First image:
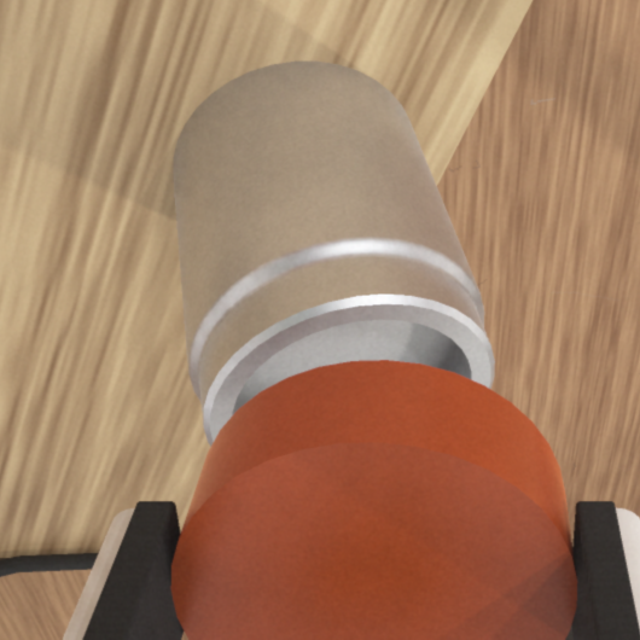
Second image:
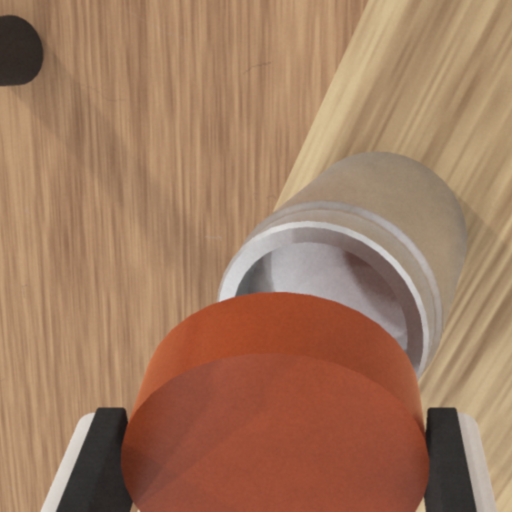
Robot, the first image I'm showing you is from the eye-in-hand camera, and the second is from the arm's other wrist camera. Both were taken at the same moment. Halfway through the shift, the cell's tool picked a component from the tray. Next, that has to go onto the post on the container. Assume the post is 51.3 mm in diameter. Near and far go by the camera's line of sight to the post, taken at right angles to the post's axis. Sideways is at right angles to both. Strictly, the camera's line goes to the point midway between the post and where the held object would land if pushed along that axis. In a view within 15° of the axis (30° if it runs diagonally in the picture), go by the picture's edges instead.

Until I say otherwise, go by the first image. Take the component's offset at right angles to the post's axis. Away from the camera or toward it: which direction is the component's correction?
Away from the camera.
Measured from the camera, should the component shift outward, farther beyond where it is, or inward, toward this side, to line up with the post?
Outward
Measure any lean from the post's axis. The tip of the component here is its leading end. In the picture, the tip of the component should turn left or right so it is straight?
left
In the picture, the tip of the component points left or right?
right
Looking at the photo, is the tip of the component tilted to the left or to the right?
To the right.
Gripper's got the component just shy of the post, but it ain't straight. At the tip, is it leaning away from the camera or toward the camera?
Away
